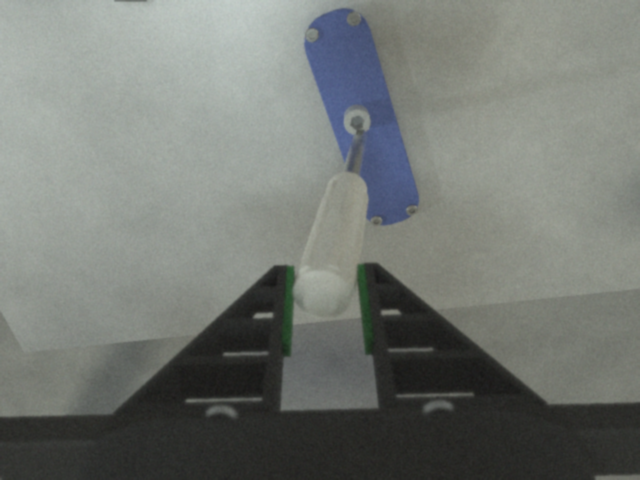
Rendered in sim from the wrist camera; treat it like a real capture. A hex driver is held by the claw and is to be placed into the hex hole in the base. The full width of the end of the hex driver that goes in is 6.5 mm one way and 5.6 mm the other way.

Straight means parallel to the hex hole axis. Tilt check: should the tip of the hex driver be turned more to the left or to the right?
left

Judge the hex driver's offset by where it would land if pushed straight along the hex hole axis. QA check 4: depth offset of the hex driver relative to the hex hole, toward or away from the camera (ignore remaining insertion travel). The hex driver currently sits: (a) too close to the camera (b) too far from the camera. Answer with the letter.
b

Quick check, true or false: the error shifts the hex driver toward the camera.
False

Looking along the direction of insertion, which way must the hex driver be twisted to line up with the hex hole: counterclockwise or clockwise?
counterclockwise

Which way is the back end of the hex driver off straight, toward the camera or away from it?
Toward the camera, by 2.4°.

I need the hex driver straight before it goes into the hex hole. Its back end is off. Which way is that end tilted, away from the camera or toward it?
Toward the camera.

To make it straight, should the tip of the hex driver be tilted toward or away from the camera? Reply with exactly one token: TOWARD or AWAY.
TOWARD
